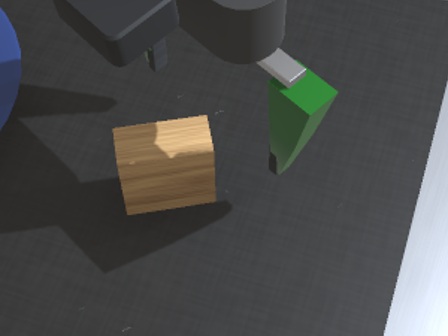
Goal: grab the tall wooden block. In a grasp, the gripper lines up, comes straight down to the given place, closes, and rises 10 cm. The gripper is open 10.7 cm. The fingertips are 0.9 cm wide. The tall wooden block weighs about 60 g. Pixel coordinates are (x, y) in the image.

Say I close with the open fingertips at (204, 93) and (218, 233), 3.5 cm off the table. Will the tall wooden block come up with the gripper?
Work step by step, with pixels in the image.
Way in: clear.
The fingers overlap it by 2.5 cm from their tips.
Width at the pads: 2.7 cm
Once gripped, the pads press on it head-on.
Weight: about 60 g
Center of mass: (166, 166), 2.9 cm horizontally from the middle of where it's gripped
The pads can hold that.
Answer: Yes.
